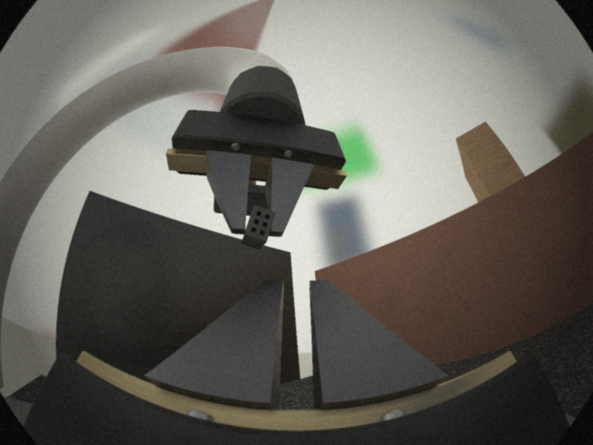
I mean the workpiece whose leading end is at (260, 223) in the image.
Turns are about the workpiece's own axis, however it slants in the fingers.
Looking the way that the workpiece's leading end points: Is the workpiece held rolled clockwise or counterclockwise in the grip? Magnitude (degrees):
15° counterclockwise
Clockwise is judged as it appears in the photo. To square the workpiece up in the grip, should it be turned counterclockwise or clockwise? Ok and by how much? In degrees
15° counterclockwise
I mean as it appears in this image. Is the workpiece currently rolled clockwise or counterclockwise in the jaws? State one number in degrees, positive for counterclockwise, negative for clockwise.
-15
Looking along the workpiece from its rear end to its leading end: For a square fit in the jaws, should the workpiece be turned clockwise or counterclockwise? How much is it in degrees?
15° clockwise
